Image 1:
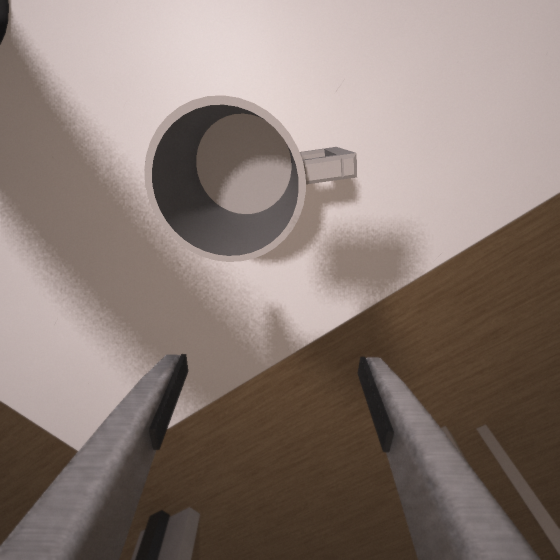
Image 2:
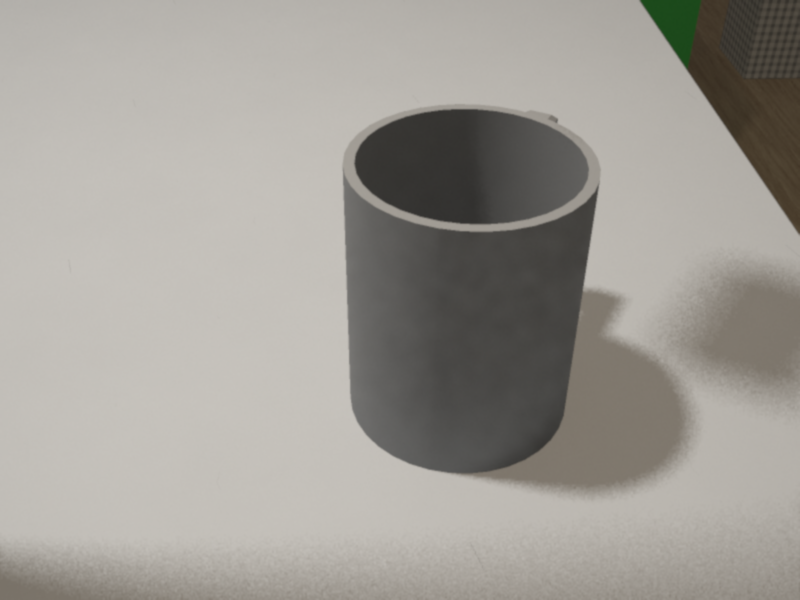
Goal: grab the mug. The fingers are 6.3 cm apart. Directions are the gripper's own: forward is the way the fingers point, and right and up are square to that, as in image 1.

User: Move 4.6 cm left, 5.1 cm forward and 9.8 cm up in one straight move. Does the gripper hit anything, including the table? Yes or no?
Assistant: No

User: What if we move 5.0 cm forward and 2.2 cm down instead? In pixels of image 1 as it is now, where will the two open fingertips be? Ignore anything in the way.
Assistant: [215, 331] and [332, 333]

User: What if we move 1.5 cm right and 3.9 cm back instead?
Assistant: [205, 462] and [447, 464]
